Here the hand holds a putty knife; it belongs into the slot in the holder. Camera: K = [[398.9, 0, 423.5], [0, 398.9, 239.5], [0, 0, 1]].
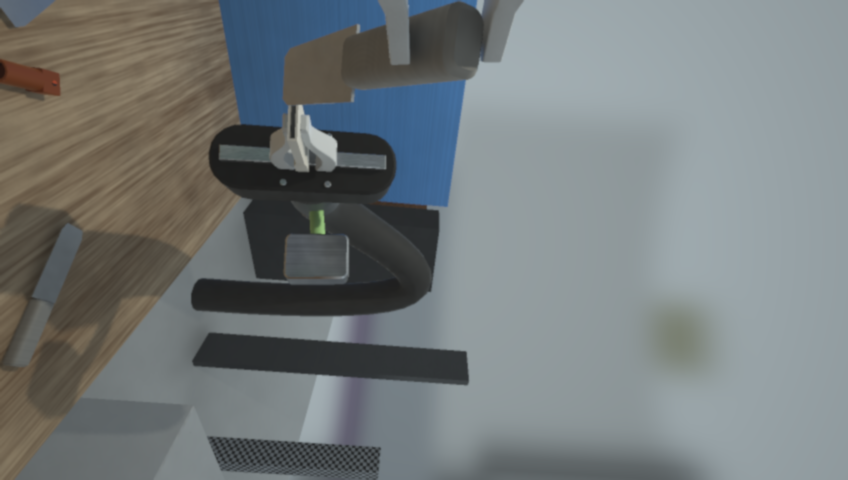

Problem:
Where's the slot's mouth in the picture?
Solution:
(293,115)
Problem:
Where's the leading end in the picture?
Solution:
(284,78)
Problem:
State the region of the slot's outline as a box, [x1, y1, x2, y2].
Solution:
[289, 92, 296, 138]
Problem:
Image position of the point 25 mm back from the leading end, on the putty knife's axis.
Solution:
(303,74)
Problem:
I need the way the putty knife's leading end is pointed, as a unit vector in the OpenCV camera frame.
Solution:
[-0.61, -0.24, 0.76]
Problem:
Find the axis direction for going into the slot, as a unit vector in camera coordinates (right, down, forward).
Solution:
[-0.20, 0.11, 0.97]
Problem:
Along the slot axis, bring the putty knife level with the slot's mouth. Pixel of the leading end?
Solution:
(292,108)
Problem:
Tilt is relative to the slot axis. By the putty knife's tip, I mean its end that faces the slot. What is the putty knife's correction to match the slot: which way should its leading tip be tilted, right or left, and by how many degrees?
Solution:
Right, 20 degrees
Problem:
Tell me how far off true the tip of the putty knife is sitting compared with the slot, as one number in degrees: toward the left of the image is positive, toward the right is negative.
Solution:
20°
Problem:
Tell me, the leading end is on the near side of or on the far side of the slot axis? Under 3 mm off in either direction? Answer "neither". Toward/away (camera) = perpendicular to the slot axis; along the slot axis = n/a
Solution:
Far side
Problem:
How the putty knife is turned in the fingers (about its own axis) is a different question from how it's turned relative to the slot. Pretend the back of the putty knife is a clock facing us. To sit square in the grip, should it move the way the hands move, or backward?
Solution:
It should move backward, 11°.
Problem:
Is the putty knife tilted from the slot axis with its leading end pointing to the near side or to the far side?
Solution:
Far side
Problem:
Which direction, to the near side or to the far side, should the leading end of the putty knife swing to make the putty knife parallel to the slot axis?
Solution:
Near side
